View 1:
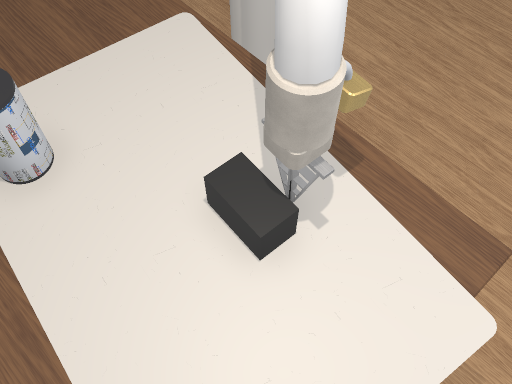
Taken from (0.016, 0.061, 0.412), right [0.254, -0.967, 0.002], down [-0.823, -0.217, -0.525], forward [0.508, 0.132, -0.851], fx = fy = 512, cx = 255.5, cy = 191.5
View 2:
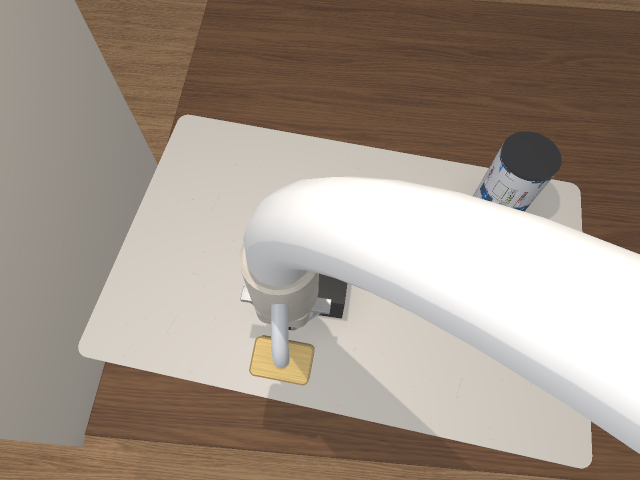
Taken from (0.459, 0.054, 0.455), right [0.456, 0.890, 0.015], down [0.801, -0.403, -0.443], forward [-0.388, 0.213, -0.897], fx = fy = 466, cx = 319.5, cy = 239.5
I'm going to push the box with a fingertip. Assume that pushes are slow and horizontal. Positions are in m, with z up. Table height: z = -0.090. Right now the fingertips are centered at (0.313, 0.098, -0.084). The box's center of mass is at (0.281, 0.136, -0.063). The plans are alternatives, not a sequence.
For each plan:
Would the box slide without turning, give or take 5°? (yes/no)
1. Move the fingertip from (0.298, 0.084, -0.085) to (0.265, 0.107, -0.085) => no
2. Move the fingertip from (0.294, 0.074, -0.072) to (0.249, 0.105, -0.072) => no
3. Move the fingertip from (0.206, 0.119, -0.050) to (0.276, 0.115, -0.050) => no
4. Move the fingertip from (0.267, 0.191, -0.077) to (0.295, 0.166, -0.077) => no
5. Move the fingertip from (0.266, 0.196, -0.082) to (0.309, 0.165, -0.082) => no
